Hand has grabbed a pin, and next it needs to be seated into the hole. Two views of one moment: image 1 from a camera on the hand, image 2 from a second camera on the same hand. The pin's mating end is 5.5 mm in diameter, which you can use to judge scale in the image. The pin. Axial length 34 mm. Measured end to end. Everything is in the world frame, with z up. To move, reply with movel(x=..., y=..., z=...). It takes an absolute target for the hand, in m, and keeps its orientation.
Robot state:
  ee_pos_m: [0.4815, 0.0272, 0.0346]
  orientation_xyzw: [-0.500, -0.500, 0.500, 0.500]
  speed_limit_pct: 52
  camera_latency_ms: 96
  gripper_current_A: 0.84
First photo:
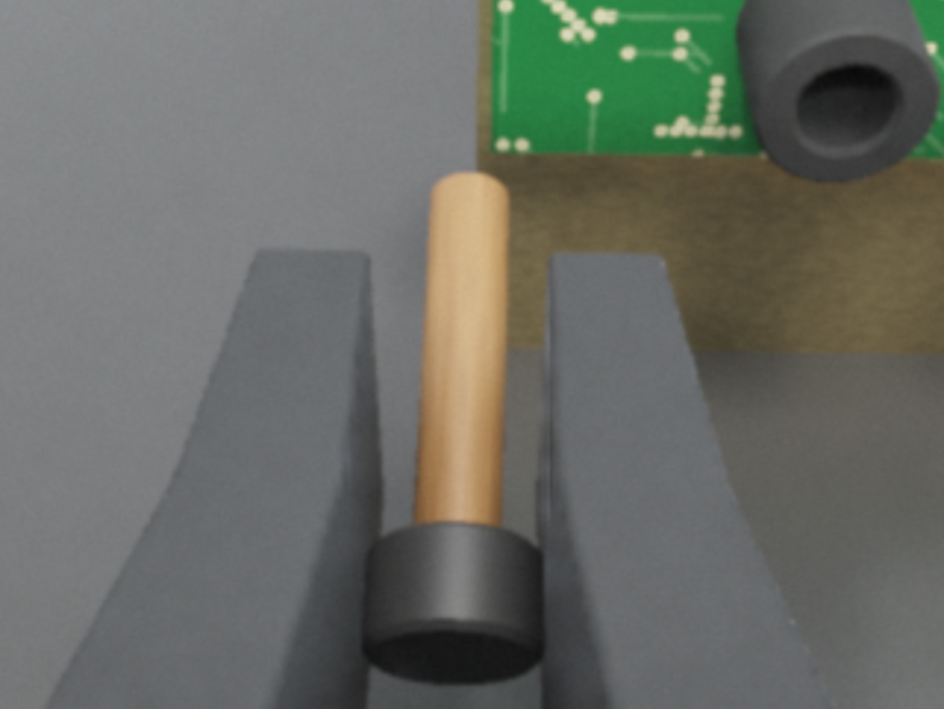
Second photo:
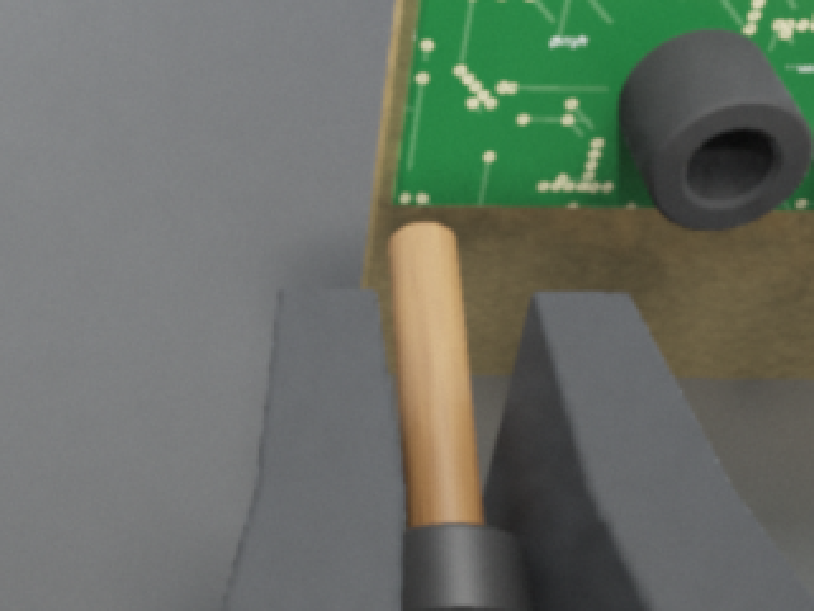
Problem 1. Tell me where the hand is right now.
[0.4815, 0.0272, 0.0346]

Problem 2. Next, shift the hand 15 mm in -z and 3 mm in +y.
movel(x=0.4815, y=0.0302, z=0.0196)
